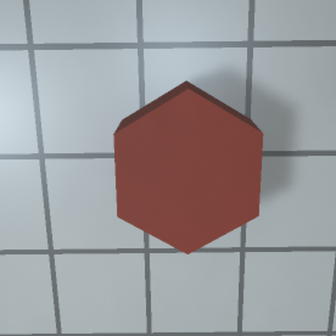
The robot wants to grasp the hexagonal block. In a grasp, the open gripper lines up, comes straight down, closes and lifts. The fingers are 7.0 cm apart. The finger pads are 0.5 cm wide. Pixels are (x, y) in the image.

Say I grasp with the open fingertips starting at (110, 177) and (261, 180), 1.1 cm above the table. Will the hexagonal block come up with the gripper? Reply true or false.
true
